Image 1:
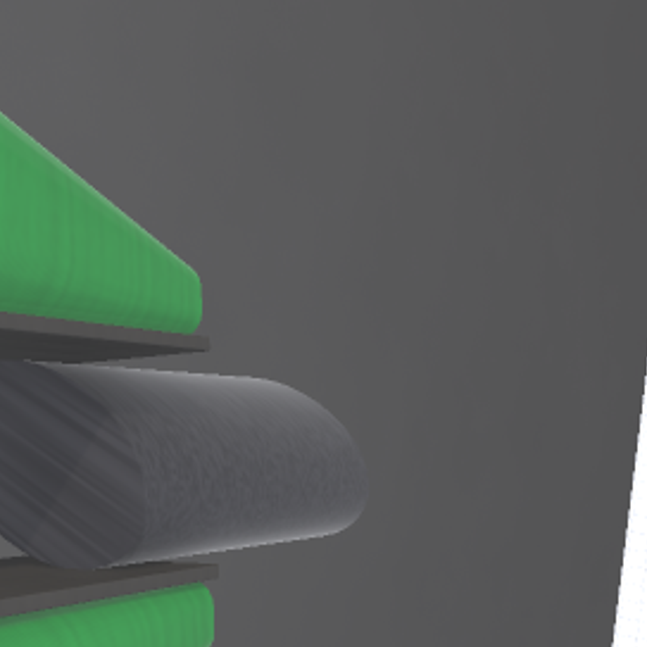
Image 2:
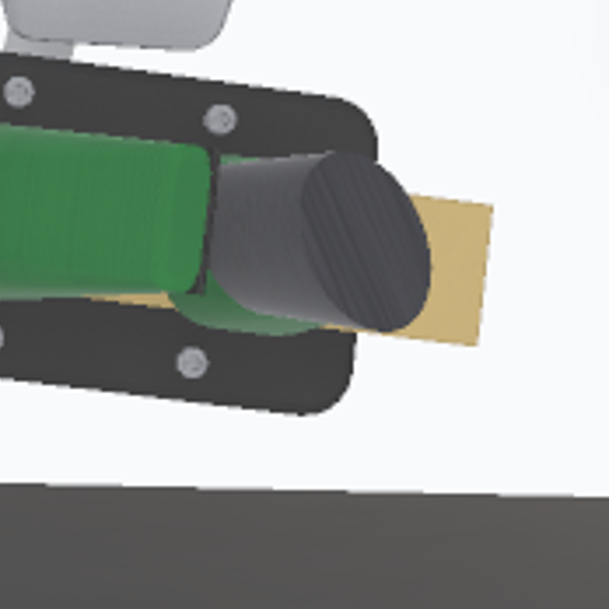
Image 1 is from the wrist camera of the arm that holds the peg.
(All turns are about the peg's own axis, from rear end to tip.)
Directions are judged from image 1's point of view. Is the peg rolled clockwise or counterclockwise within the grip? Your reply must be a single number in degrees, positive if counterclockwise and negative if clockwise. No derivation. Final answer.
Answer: -30.1
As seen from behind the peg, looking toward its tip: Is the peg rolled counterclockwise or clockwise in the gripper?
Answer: clockwise
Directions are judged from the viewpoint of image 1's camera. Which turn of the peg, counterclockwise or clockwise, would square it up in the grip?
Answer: counterclockwise
